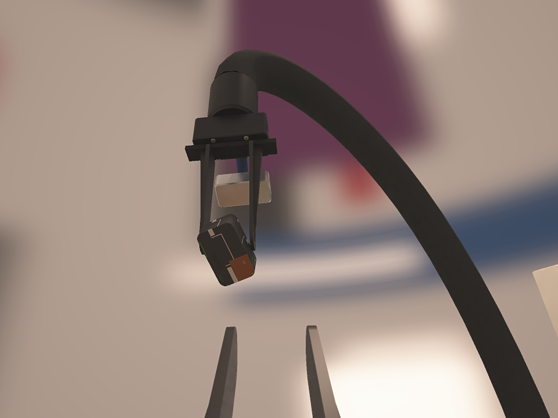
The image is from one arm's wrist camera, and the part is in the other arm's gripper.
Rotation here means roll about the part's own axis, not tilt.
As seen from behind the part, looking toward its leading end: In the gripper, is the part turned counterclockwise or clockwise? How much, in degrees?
clockwise, 19 deg
